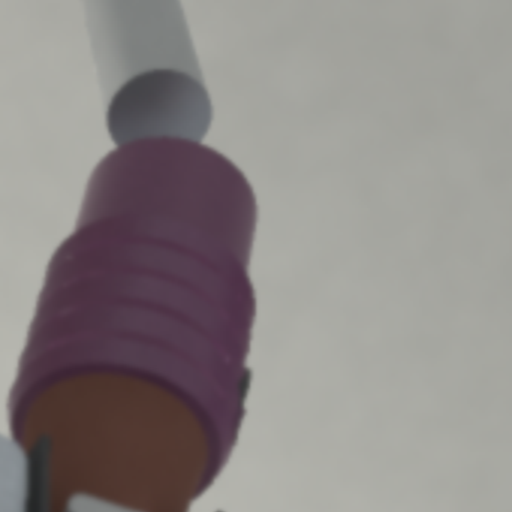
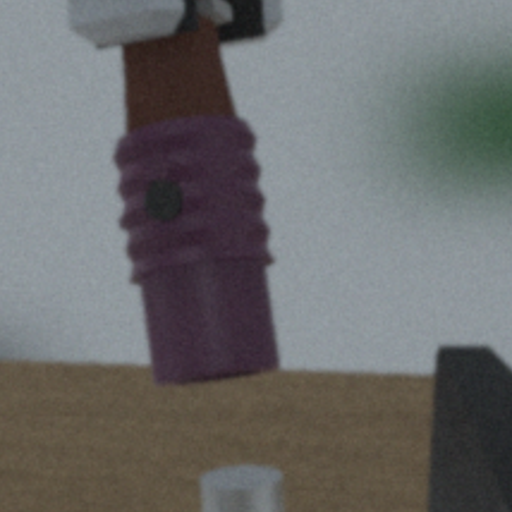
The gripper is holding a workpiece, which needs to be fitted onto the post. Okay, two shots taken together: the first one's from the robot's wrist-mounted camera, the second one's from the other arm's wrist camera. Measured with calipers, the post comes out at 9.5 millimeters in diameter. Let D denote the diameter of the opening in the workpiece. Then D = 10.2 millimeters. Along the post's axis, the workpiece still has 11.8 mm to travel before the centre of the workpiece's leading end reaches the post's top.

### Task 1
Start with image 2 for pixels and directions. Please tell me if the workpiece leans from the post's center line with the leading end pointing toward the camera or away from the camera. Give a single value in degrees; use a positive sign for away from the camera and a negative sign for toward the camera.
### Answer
-16
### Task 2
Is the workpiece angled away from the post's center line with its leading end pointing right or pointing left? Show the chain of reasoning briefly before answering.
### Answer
Leading end at (217, 377)
30 mm back along its center line: (181, 125)
If it were straight, that would be at (198, 115)
The difference has a component of 18.7 px left
At about 8.71 px/mm, that's 18.7 / 8.71 = 2.1 mm
Its back end leans asin(2.1 / 30) = 4° that way, so its leading end points right
So: right
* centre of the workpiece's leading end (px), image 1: (171, 205)
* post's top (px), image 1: (159, 116)
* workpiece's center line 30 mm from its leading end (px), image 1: (112, 453)
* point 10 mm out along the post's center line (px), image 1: (174, 174)
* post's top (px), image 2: (240, 477)
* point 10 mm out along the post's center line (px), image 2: (235, 392)
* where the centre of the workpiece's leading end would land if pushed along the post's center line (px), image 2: (224, 476)
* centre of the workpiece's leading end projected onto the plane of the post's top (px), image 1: (153, 136)
